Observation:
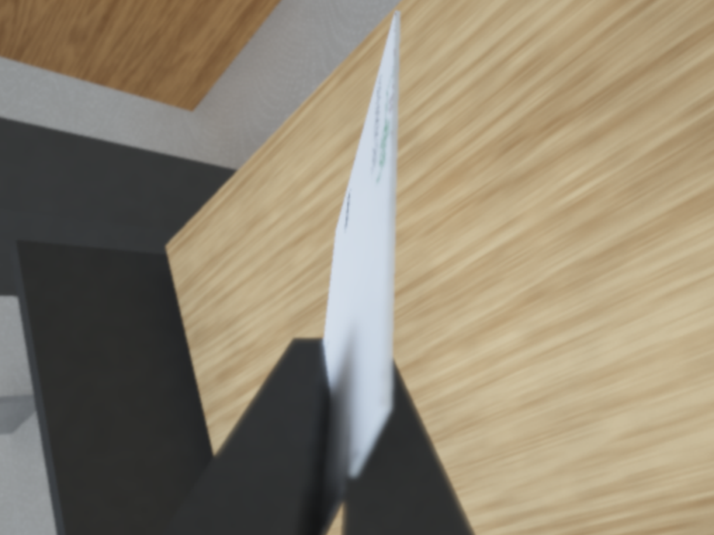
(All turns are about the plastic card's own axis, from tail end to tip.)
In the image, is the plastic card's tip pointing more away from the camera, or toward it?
away
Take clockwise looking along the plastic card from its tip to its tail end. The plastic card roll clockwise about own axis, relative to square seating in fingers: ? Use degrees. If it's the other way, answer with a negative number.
-15
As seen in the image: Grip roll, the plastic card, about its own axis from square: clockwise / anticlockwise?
clockwise
